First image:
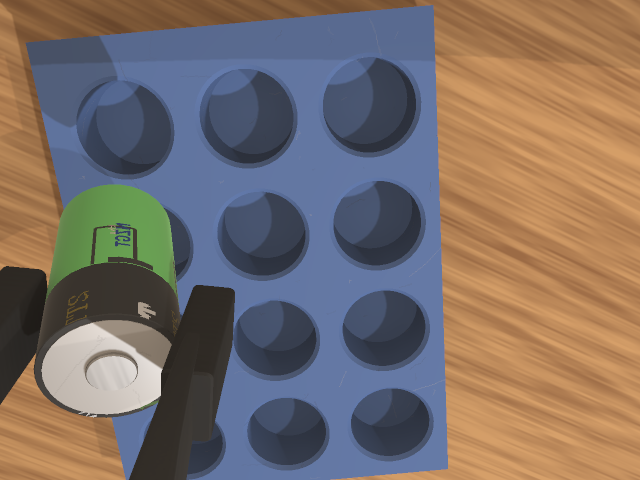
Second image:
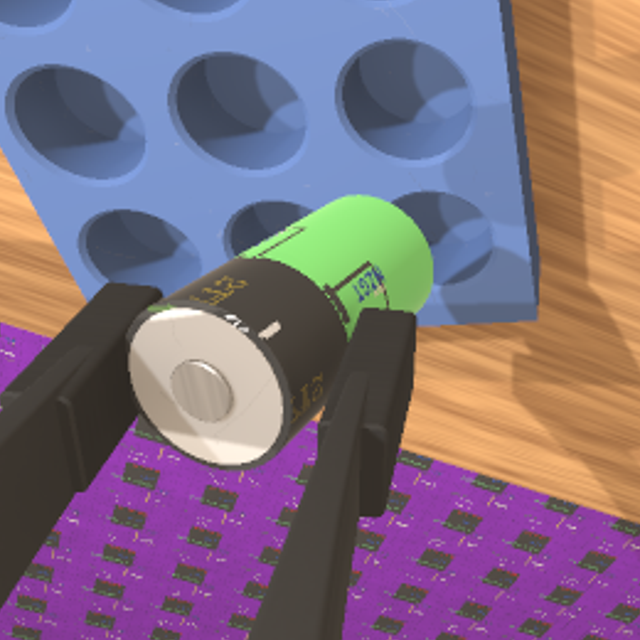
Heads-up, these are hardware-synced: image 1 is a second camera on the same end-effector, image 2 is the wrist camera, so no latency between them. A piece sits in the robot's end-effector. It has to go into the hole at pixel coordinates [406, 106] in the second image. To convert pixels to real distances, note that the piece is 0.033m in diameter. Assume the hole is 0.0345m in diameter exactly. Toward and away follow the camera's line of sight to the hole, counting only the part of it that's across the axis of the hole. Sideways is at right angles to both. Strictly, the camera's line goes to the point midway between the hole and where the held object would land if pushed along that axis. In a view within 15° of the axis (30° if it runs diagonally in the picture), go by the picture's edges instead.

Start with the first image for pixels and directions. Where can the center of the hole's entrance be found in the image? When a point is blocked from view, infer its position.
(144, 246)

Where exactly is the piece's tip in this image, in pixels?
(116, 230)

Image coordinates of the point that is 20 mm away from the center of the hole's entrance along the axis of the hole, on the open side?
(130, 264)

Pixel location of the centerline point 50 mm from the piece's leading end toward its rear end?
(113, 337)

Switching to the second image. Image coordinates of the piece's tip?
(369, 261)

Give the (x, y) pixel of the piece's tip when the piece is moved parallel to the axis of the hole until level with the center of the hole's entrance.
(399, 168)

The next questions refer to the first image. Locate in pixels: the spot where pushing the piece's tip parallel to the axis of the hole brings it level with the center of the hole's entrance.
(150, 198)

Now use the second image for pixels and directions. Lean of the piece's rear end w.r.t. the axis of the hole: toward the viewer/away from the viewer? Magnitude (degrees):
Toward, 10°

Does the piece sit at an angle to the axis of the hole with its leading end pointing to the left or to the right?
Right

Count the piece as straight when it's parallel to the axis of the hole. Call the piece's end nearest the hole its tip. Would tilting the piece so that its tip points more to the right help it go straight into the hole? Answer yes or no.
no

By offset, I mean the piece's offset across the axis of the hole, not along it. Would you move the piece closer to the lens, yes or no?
Yes

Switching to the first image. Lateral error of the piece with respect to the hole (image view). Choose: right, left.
Right

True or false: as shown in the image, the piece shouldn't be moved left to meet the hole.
False
